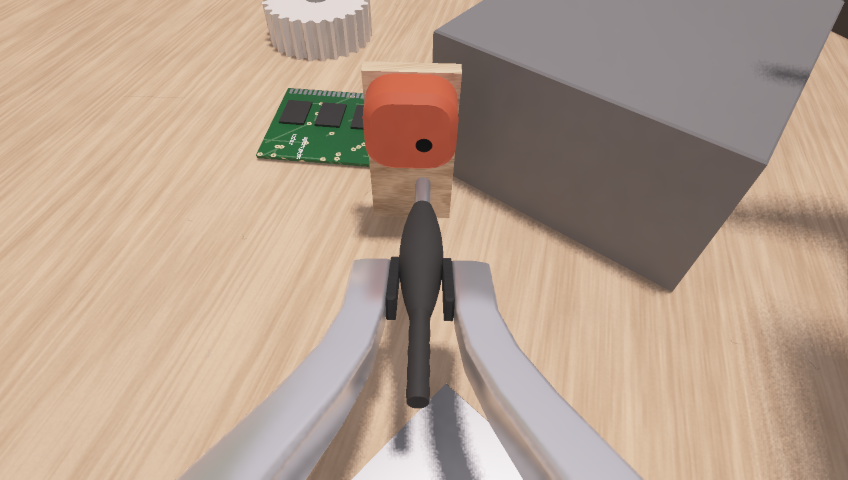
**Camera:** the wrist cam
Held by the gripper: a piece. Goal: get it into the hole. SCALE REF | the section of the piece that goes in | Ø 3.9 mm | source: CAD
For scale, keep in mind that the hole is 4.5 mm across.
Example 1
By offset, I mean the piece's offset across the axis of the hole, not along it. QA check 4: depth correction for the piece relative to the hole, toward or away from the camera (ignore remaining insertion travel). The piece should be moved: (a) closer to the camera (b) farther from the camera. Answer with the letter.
a
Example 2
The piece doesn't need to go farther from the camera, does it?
No, it doesn't.
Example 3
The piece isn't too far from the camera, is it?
Yes, it is.
